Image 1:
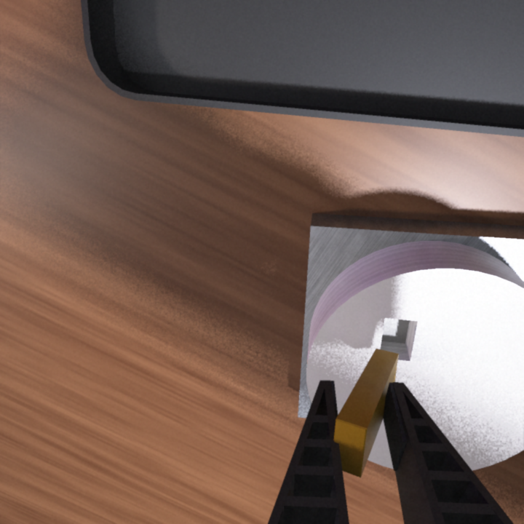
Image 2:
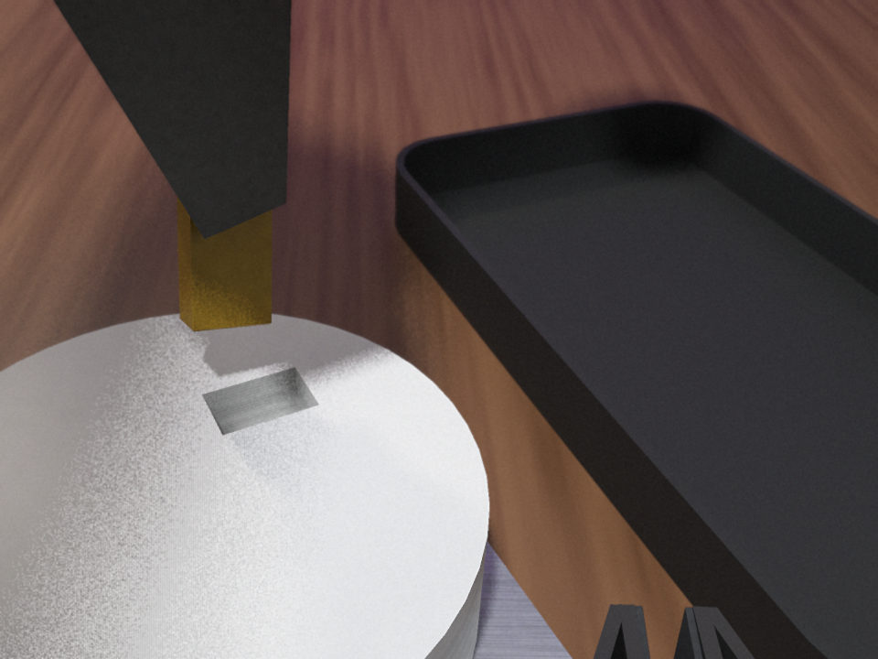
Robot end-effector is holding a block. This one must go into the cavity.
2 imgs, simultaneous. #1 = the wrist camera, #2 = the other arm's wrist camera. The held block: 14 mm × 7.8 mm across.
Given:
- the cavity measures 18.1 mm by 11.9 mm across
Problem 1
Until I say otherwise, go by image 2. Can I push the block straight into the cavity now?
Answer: No. Tilt the block's back end 6° left and 21° to the near side, pivoting on its tip. Shift the block 4.6 mm right and 5.0 mm to the near side. Then guide it straight in.
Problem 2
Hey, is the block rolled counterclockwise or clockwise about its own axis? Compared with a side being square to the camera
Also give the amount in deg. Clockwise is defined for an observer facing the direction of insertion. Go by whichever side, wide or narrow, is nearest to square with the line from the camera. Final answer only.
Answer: 18° counterclockwise
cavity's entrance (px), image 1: (397, 340)
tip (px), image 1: (385, 369)
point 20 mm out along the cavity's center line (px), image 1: (406, 373)
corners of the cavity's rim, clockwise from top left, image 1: (384, 318), (418, 321), (410, 361), (378, 357)
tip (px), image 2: (225, 322)
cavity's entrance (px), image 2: (260, 399)
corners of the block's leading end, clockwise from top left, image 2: (179, 320), (256, 313), (271, 324), (192, 332)
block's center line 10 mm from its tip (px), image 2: (225, 267)
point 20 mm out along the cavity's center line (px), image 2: (251, 311)
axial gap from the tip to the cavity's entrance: 14.5 mm
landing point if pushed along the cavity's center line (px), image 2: (233, 385)
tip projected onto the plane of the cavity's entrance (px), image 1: (380, 345)
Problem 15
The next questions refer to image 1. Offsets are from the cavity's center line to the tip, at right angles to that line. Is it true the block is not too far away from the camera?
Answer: No
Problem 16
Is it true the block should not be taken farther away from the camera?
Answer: Yes
